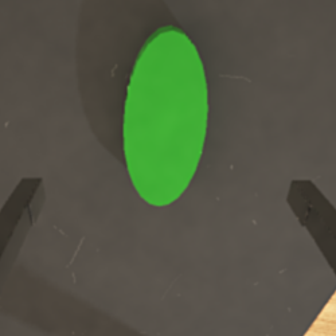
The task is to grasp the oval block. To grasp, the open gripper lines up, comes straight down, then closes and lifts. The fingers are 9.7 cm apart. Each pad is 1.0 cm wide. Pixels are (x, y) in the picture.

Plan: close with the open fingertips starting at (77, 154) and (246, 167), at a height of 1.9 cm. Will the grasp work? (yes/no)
no
